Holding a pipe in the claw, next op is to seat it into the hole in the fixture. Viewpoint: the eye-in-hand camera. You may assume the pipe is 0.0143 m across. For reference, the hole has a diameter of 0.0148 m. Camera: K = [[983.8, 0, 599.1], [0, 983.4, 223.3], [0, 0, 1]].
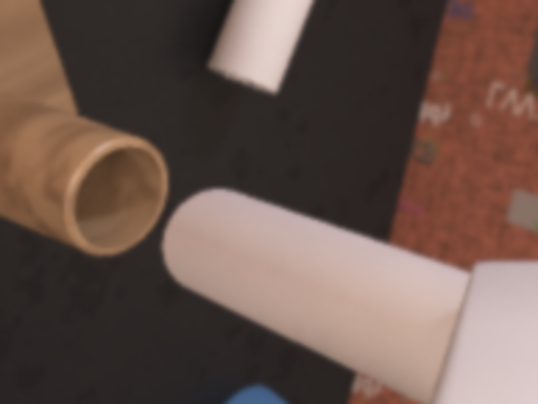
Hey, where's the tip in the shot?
(215, 241)
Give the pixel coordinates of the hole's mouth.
(120, 197)
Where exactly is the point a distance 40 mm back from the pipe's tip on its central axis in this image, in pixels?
(395, 316)
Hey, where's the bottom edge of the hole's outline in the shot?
(97, 246)
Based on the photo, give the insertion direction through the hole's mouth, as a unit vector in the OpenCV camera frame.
[-0.90, -0.30, 0.33]
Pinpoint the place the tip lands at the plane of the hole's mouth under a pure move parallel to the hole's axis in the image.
(132, 208)
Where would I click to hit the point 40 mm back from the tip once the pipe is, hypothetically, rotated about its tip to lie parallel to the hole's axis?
(465, 340)
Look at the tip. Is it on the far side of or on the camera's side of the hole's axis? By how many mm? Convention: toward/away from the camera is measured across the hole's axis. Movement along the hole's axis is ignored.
far side, 2.8 mm
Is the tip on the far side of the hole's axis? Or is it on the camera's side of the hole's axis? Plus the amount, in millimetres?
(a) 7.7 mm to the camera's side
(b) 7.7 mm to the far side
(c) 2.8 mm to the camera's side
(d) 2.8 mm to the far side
d
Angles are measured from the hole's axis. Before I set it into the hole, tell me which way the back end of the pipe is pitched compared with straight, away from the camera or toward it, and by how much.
Toward the camera by 21°
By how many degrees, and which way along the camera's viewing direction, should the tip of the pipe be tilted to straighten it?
21° toward the camera
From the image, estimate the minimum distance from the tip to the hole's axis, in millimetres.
2.9 mm
